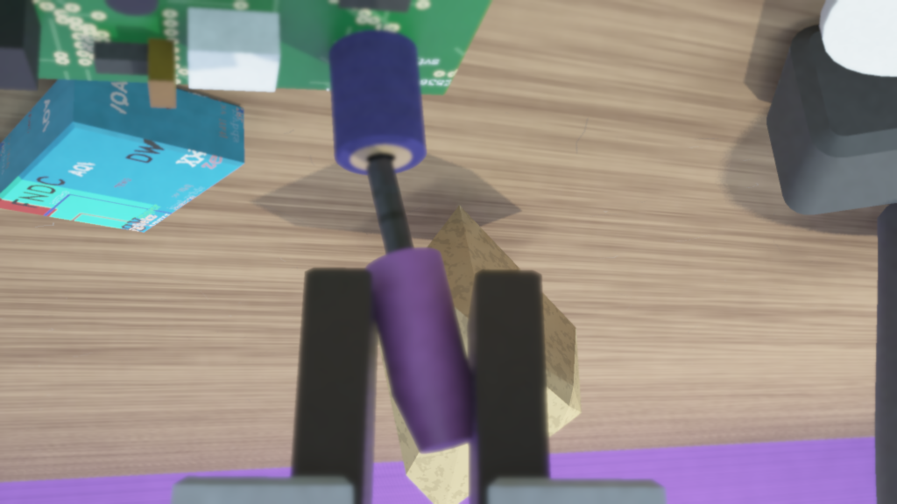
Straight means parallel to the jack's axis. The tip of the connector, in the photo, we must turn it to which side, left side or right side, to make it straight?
right
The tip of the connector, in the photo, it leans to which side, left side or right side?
left
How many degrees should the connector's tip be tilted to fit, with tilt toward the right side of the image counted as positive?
8°
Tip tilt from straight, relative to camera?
2° away from the camera.
